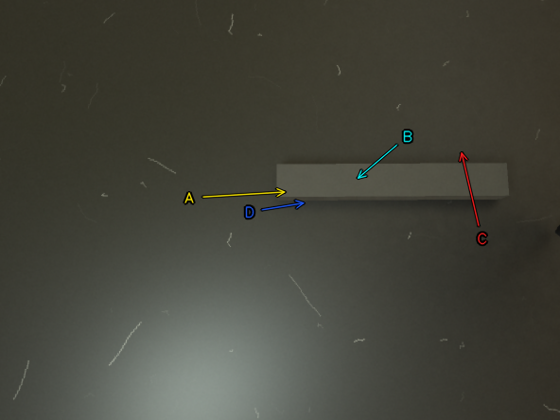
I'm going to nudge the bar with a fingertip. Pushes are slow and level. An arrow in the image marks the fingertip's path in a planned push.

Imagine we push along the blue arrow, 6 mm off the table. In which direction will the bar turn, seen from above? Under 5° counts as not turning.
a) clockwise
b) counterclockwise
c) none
c
